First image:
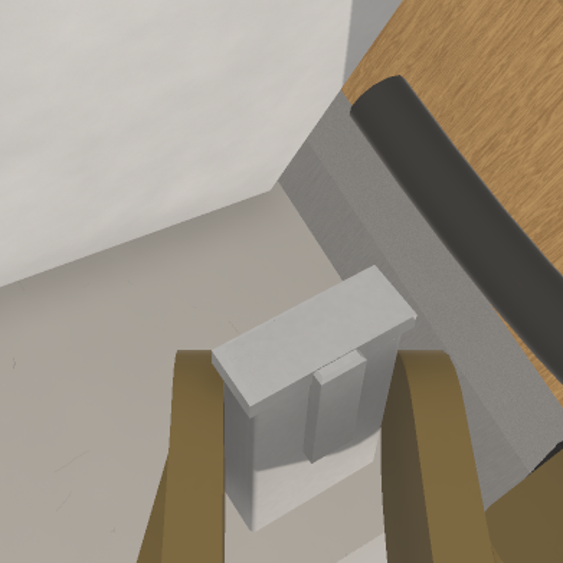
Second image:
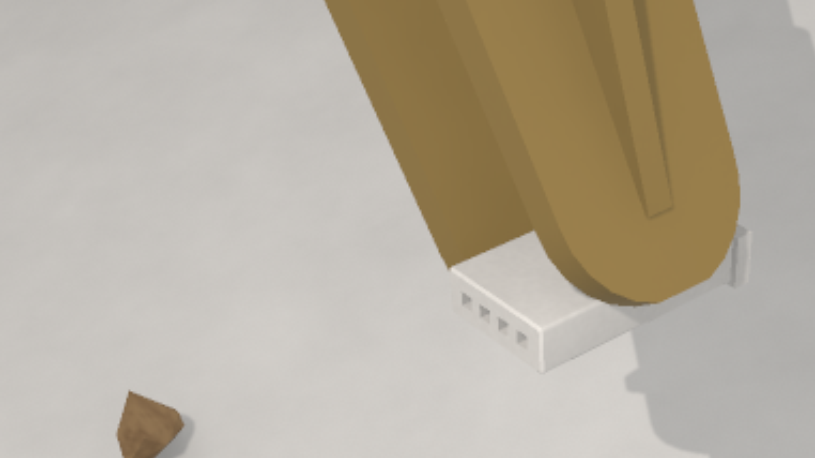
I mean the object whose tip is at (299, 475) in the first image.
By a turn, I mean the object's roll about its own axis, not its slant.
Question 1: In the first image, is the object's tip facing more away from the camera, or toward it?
Away
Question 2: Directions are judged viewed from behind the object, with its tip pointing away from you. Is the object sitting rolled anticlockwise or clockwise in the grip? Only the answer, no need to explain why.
Anticlockwise
